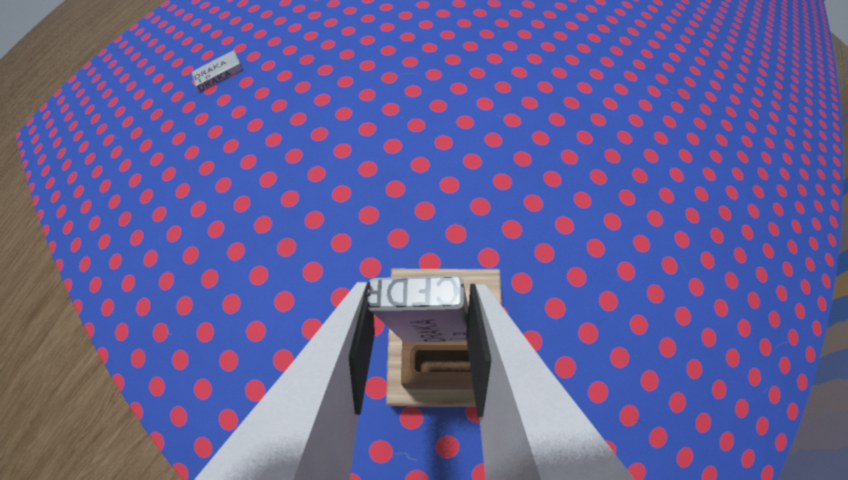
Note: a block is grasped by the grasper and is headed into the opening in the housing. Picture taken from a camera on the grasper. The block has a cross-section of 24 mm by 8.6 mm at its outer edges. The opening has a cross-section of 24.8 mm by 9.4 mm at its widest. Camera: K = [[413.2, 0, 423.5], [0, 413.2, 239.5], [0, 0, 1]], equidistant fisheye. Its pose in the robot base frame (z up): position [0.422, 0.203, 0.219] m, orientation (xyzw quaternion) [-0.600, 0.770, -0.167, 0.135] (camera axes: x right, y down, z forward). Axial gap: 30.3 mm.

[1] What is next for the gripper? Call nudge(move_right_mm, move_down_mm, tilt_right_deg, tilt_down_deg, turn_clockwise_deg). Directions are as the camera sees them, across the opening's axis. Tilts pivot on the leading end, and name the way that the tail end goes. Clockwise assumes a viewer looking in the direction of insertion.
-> nudge(4.1, 6.2, 8, 0, 0)
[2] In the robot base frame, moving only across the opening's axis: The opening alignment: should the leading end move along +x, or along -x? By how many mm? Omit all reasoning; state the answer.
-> 7.0 mm -x
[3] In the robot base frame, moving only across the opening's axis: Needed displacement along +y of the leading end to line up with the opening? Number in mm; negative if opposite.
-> -2.5
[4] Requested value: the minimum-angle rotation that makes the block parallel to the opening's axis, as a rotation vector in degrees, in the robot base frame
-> [8, -2, 0]
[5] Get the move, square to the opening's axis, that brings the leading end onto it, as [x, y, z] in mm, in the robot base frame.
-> [-7.0, -2.5, 0.0]
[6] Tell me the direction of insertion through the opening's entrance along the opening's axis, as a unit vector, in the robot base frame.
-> [0.00, 0.00, -1.00]
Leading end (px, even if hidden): (436, 330)
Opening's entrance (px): (444, 360)
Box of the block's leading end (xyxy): [404, 319, 468, 340]
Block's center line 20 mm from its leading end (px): (427, 315)
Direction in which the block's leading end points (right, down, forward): [0.15, 0.42, 0.89]
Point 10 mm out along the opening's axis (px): (445, 356)
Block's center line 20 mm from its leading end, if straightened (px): (437, 315)
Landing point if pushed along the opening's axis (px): (434, 345)
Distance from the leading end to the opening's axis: 7.4 mm
